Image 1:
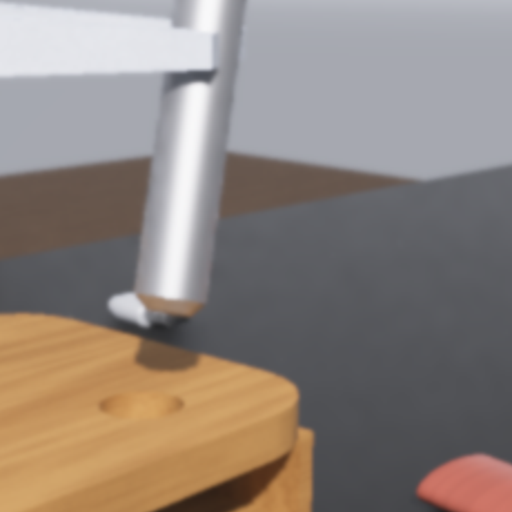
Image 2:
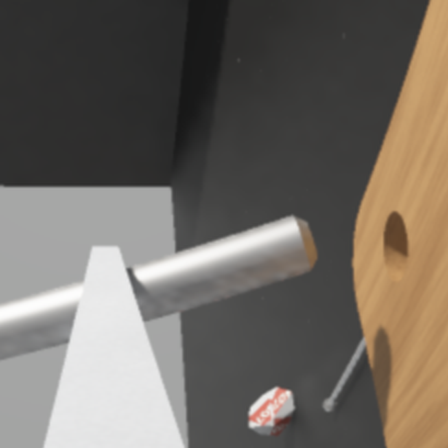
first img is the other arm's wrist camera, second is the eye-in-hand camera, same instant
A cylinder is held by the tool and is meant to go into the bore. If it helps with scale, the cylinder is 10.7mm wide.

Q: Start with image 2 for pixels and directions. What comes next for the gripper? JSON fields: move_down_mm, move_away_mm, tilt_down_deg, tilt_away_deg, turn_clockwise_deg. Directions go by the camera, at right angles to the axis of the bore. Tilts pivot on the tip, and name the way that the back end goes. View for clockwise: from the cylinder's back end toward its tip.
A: {"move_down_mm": 1.9, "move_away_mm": -4.0, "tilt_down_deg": -16, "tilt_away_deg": -12, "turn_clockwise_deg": 0}
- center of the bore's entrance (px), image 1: (141, 404)
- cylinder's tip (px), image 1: (168, 312)
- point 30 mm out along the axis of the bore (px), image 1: (137, 209)
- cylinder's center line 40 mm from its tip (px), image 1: (204, 46)
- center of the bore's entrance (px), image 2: (395, 246)
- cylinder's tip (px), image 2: (311, 239)
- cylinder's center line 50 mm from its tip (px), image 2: (55, 317)
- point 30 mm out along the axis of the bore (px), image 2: (234, 252)
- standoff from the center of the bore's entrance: 14.8 mm
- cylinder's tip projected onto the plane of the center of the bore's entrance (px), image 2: (387, 236)
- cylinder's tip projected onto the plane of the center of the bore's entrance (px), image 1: (170, 406)
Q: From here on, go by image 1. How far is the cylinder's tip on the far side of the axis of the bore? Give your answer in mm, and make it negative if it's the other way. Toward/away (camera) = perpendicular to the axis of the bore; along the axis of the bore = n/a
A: -1.3
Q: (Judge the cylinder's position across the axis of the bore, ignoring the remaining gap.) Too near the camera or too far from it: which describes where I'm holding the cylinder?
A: Too near the camera.
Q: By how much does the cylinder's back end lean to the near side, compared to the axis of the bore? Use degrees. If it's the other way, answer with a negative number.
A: -18
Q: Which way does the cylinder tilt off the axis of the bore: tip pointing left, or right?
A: left
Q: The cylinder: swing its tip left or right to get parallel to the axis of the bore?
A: right
